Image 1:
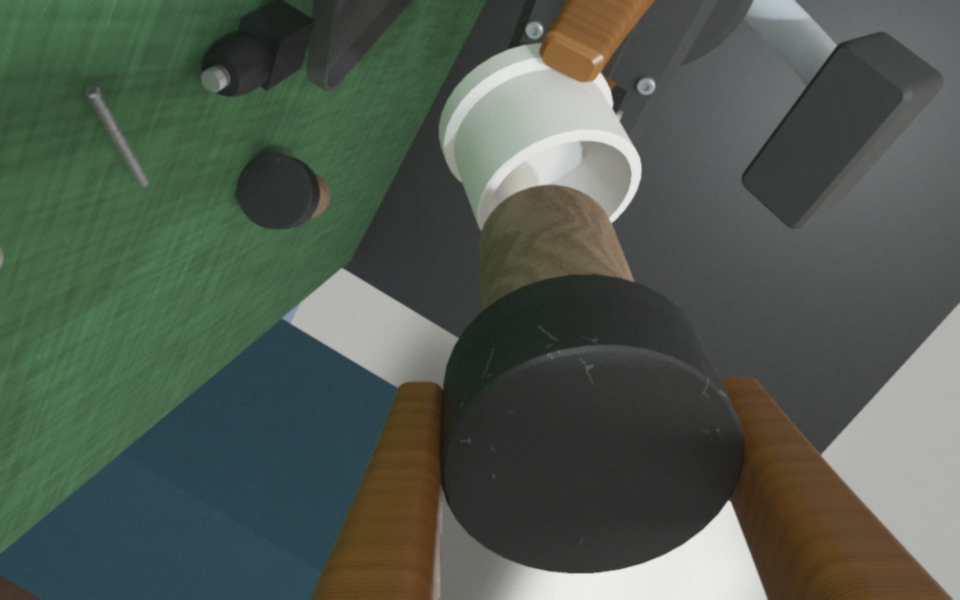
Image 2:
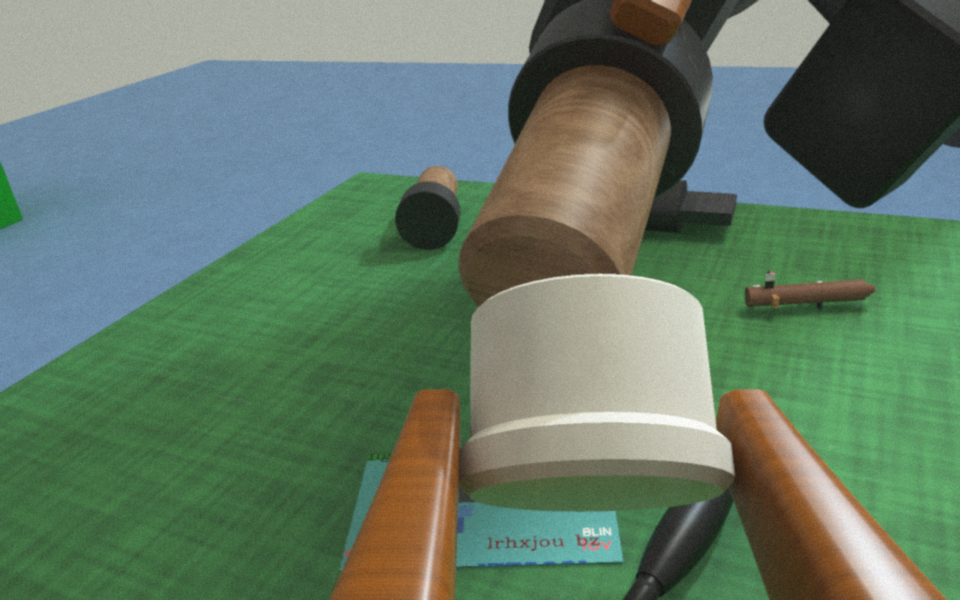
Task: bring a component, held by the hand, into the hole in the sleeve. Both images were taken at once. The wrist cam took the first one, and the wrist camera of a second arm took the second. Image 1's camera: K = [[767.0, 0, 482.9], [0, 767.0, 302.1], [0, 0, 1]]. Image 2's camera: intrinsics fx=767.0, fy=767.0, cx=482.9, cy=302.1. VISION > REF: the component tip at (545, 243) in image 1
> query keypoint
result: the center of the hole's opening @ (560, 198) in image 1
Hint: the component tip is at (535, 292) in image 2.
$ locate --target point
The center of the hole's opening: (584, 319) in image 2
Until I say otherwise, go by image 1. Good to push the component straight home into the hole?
Not yet. Swing the component's back end 5° to the right and 28° away from the viewer, pivoting on its tip. Move the component 6 mm to the right and 4 mm toward the viewer. Then push it straight in.
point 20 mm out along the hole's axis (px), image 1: (599, 283)
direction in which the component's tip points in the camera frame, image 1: [-0.02, -0.51, 0.86]
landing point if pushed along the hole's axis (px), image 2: (536, 325)
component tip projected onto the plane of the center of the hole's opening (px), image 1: (536, 223)

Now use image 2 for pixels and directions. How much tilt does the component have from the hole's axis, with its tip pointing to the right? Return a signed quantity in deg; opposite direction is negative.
-16

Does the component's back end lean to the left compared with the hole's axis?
no

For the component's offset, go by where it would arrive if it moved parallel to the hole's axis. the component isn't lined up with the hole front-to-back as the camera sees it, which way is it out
back, away from the camera

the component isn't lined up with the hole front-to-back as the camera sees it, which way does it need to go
forward, toward the camera
